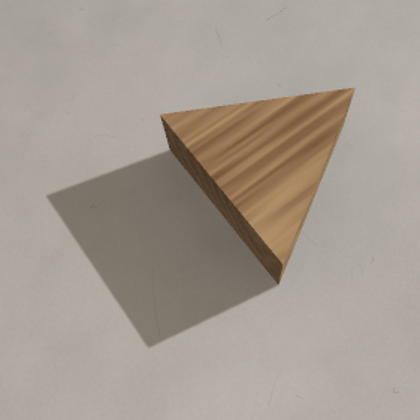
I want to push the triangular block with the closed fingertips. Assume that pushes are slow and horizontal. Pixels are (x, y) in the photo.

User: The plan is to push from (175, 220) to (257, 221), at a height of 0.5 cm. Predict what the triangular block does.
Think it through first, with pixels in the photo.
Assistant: In the photo, it goes mostly right.
The center of mass is at (265, 167). Projected to the push's height, it's at (265, 176).
The push's line passes below the center of mass.
Pushing right, below the center of mass, turns it counterclockwise.
Answer: It slides, and turns counterclockwise by about 15° (seen from above).
